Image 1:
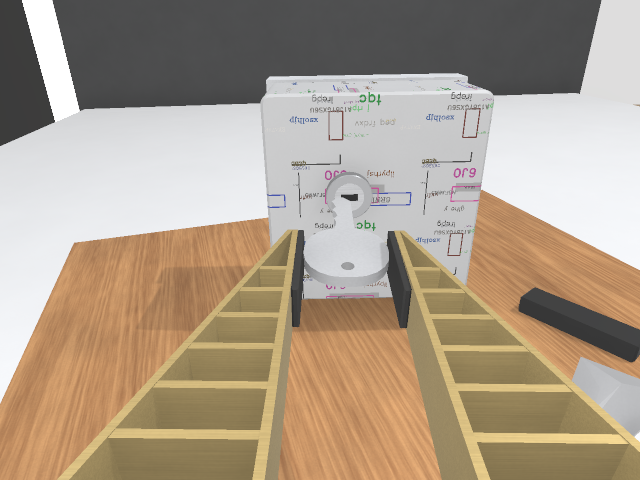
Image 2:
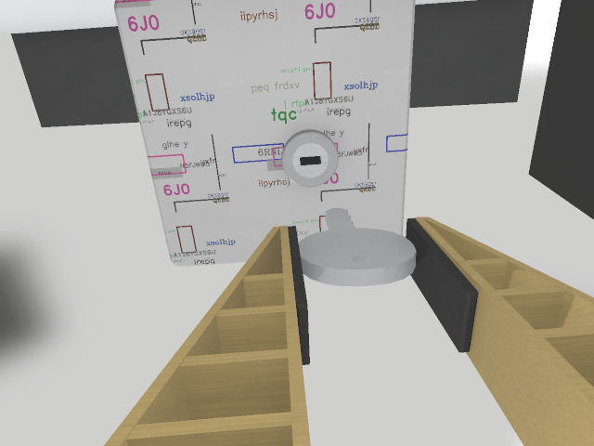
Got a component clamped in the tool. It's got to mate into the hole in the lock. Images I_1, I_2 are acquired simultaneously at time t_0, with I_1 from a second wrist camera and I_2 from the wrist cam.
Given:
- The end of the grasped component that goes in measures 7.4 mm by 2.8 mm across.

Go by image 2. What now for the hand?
Tilt the component's tail end 8° to the far side, pivoting on its tip. Move the component 3.4 mm left and 10.2 mm to the near side. Then push it straight in.

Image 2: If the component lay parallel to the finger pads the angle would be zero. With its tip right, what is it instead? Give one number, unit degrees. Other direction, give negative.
1
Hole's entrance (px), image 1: (349, 197)
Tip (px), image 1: (340, 200)
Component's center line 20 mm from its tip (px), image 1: (343, 228)
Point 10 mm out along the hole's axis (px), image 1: (351, 205)
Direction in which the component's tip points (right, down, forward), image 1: [-0.01, -0.56, 0.83]
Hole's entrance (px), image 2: (310, 160)
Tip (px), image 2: (335, 212)
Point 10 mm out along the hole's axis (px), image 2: (312, 168)
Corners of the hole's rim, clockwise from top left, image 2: (299, 157), (320, 155), (321, 164), (300, 165)
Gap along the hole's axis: 28.1 mm
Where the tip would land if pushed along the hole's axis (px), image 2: (326, 182)
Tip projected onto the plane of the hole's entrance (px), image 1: (336, 178)

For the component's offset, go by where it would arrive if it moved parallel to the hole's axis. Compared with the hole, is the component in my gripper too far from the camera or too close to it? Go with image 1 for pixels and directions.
It's too close to the camera.

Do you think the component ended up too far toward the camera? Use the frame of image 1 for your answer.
Yes
